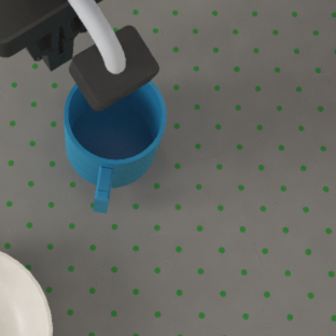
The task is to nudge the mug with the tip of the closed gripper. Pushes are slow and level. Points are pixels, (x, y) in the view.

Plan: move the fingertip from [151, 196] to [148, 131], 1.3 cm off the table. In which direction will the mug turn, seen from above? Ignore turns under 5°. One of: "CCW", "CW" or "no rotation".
CCW
